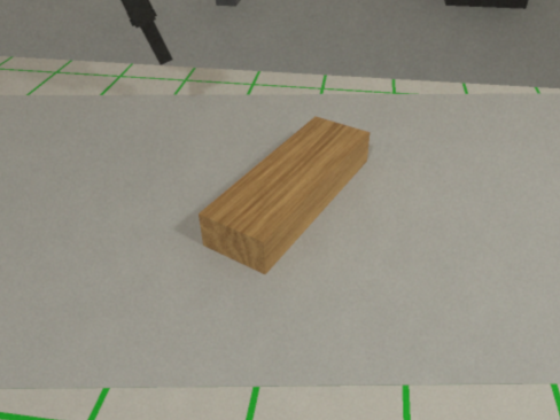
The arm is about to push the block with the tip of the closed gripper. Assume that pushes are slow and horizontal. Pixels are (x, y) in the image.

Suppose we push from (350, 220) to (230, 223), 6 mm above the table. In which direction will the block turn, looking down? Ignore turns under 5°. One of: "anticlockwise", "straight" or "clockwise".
clockwise
